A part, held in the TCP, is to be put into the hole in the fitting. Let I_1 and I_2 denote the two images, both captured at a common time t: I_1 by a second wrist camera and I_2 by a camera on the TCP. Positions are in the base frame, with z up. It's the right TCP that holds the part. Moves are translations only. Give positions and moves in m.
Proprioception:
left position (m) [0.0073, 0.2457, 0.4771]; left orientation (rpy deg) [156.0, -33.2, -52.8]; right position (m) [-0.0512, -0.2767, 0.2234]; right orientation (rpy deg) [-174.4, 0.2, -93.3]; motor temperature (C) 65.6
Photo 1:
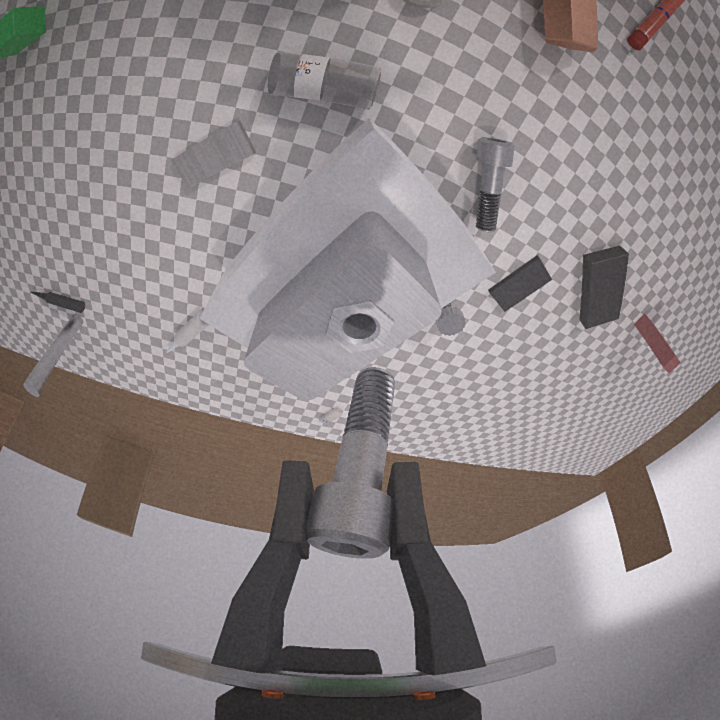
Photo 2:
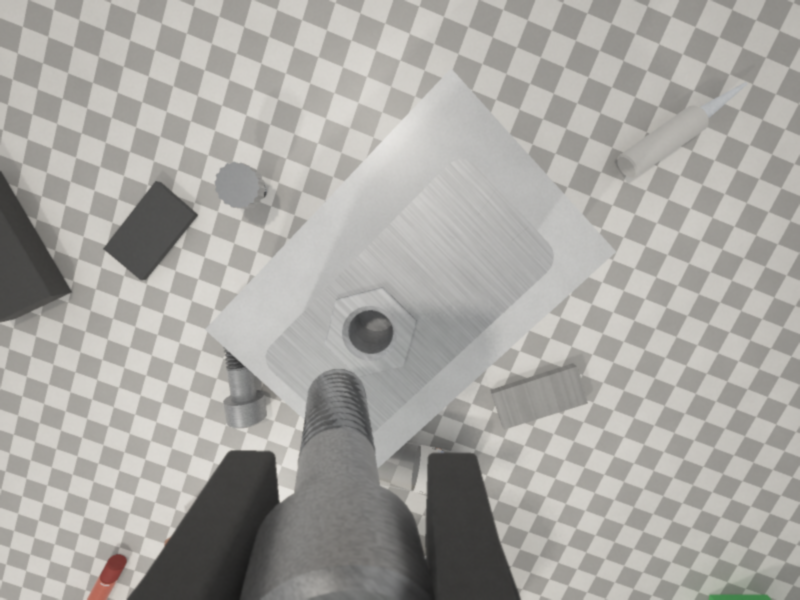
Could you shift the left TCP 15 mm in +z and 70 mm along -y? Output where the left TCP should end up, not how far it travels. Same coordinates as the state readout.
[0.0073, 0.1757, 0.4921]
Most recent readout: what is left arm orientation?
[156.0, -33.2, -52.8]
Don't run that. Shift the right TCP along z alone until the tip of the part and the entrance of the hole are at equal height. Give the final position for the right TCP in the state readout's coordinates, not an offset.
[-0.0512, -0.2767, 0.1851]
